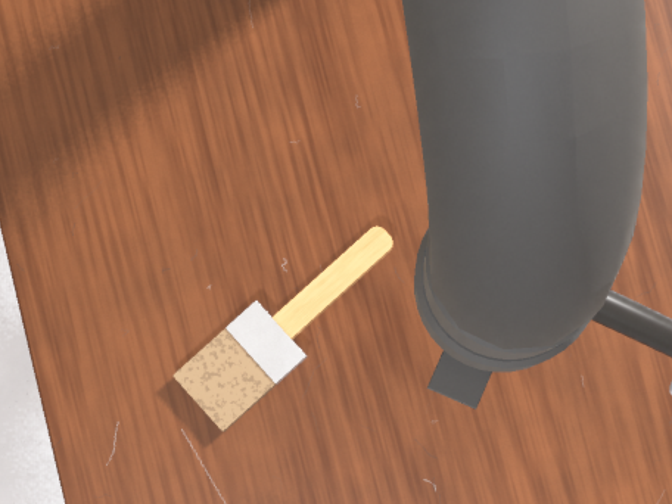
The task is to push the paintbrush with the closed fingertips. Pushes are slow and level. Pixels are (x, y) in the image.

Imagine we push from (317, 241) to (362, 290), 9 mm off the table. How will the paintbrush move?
It slides, and turns clockwise by about 20° (seen from above).
